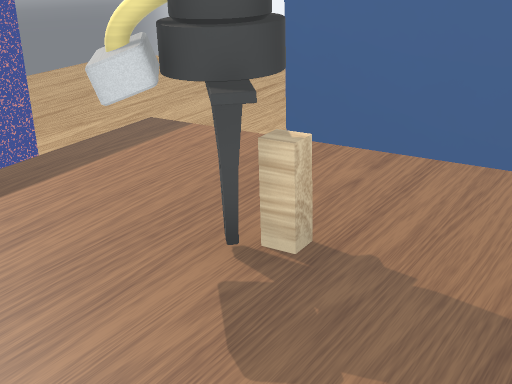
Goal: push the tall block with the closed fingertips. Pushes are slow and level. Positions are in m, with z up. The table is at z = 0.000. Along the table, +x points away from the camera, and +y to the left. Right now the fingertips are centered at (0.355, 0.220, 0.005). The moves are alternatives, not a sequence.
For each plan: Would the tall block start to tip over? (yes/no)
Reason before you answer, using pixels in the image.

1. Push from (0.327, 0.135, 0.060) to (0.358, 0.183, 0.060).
Center of mass: (286, 191)
Path: (380, 167) to (289, 153)
The push is 0.060 m up, and the edge of the base is 0.012 m past the center of mass.
Tipping takes table friction over about 0.2, and most tables have more.
Answer: yes

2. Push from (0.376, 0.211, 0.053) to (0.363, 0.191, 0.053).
Center of mass: (286, 191)
Path: (243, 156) to (277, 162)
The push is 0.053 m up, and the edge of the base is 0.012 m past the center of mass.
Tipping takes table friction over about 0.2, and most tables have more.
Answer: yes
